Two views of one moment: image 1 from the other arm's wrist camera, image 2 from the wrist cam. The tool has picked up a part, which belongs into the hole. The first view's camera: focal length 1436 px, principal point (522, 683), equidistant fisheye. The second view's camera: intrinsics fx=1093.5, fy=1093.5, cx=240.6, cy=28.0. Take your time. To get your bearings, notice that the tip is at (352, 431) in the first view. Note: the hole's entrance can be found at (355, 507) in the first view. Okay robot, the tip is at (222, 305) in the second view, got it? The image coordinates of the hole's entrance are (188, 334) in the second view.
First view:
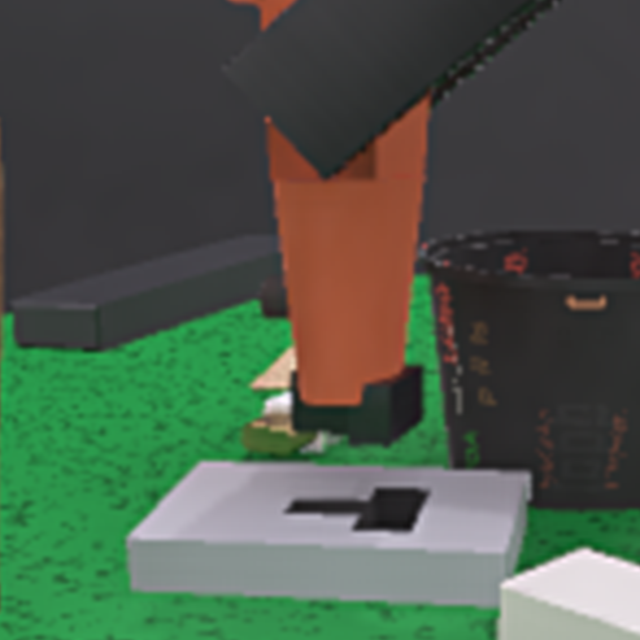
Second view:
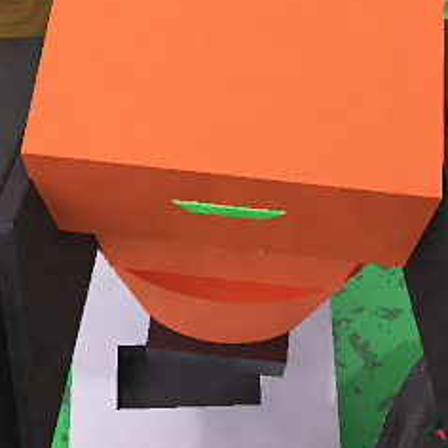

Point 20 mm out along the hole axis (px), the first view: (352, 383)
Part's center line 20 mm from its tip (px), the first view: (350, 306)
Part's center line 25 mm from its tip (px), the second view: (227, 250)
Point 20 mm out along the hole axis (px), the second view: (180, 298)
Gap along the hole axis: 10.8 mm
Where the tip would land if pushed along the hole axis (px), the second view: (223, 324)
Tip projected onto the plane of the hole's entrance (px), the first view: (353, 496)
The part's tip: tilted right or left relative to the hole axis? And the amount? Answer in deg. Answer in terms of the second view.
3° left
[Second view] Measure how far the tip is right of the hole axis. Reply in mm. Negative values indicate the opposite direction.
5.4
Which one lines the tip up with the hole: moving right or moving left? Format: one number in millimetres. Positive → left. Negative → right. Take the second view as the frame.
5.4
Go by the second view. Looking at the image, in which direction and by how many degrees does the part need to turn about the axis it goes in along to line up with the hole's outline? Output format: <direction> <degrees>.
counterclockwise 7
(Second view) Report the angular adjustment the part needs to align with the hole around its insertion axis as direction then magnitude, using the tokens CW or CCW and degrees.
CCW 7
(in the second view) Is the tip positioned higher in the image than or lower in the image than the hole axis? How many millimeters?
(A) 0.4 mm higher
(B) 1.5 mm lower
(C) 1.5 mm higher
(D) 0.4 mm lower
C
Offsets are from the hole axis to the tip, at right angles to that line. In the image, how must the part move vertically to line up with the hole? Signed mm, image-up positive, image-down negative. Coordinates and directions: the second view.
-1.5 mm
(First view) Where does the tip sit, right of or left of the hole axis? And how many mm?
0.2 mm left
